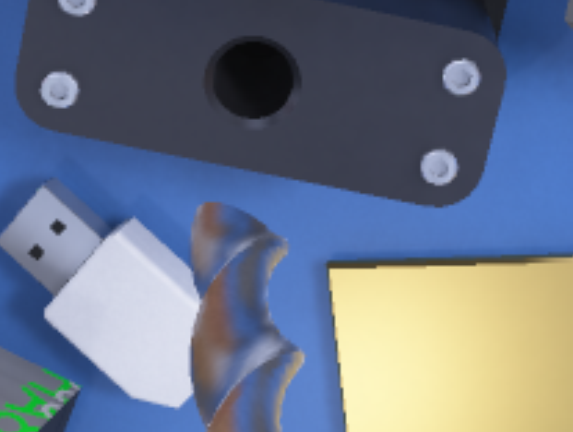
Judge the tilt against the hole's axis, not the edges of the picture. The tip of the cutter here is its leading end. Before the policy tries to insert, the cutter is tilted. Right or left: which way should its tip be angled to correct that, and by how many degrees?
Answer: Right, 4 degrees
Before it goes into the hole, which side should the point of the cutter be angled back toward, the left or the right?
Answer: It should be angled back toward the right.
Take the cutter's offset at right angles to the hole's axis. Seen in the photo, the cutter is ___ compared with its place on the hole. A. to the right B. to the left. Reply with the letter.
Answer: A
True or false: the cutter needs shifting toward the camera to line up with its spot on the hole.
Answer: True
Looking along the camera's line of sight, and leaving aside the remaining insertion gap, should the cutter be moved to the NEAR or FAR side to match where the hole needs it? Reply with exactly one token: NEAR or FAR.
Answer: NEAR
